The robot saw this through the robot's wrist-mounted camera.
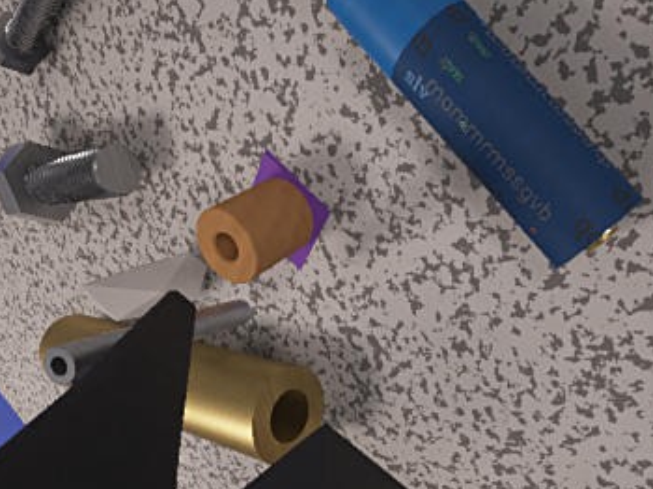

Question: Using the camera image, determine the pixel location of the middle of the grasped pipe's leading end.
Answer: (240, 311)

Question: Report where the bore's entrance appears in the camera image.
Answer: (225, 247)

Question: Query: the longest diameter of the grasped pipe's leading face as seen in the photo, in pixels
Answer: 25

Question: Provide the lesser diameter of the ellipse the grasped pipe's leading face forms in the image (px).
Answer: 22

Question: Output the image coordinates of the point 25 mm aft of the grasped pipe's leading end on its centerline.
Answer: (188, 327)

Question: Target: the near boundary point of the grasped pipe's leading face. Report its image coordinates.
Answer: (250, 306)

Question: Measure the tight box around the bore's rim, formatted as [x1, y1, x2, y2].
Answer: [213, 233, 237, 261]

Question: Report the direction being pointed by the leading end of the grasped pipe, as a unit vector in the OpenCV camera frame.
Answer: [0.29, -0.19, 0.94]

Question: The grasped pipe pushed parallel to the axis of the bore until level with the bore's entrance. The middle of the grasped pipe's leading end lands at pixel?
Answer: (244, 308)

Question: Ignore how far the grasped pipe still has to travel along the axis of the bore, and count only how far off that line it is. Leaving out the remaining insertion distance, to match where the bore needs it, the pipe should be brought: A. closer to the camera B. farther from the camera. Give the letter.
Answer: A

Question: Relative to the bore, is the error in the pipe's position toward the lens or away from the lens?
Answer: Away from the lens

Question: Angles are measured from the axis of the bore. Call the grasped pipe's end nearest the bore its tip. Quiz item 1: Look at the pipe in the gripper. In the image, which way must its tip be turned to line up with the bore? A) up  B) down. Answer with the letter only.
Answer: A

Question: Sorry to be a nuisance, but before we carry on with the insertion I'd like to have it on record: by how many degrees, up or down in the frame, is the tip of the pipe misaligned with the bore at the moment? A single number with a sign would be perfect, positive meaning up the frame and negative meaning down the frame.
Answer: -10°

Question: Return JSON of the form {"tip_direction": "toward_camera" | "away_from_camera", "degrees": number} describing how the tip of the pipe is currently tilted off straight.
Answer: {"tip_direction": "away_from_camera", "degrees": 27}

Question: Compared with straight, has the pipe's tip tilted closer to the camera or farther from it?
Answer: Farther from the camera.

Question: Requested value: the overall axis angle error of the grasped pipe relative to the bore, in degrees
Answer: 28
